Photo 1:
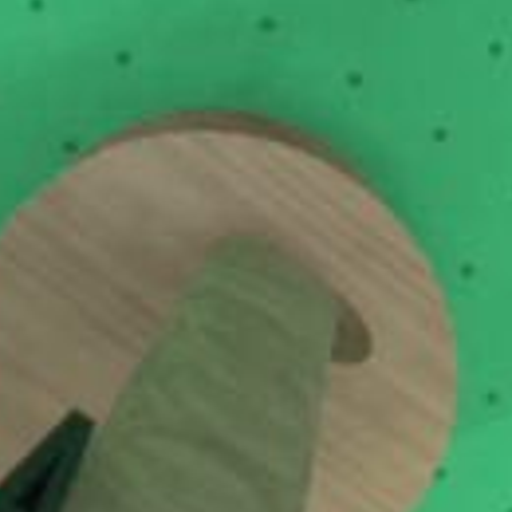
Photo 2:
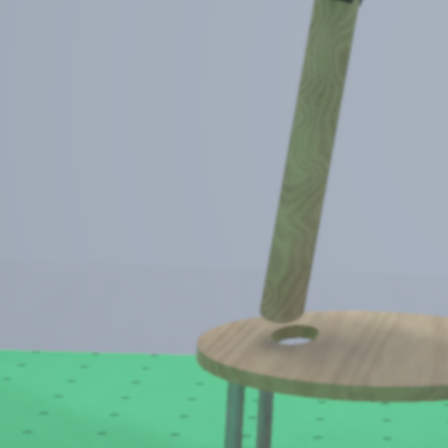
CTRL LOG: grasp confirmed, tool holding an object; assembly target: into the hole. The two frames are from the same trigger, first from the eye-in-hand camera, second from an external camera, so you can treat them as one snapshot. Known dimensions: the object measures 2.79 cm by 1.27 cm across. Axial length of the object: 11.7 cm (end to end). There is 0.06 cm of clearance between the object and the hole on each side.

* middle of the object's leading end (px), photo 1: [274, 283]
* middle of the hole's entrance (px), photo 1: [312, 316]
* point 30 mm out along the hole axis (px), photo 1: [323, 363]
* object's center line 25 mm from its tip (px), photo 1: [258, 327]
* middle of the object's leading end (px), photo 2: [282, 310]
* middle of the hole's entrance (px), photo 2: [295, 334]
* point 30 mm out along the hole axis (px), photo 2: [300, 236]
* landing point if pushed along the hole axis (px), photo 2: [280, 341]
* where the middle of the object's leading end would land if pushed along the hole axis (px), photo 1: [273, 271]
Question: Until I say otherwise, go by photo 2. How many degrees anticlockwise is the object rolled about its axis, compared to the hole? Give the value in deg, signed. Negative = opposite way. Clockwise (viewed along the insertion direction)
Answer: 2.1
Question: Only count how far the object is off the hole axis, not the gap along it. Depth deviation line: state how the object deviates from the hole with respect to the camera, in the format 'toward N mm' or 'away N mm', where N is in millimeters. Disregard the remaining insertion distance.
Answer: toward 11.4 mm
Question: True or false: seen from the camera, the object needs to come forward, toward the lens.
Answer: False
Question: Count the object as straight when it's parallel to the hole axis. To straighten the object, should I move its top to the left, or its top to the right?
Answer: Top to the left
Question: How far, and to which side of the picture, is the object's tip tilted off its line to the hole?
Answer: 6.5° to the left
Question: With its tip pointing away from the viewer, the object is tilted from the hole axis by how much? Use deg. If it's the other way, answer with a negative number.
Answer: 5.5
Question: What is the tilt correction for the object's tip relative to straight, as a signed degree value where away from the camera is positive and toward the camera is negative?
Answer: -5.5°
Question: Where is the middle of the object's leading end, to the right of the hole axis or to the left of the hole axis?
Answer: left
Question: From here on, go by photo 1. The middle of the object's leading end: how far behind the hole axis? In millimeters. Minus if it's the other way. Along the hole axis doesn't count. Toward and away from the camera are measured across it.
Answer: -10.5
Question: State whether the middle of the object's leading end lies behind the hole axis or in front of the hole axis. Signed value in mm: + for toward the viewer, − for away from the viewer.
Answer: 10.5
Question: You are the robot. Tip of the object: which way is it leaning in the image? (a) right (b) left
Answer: a
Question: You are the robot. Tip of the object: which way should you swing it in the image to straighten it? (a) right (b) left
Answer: b
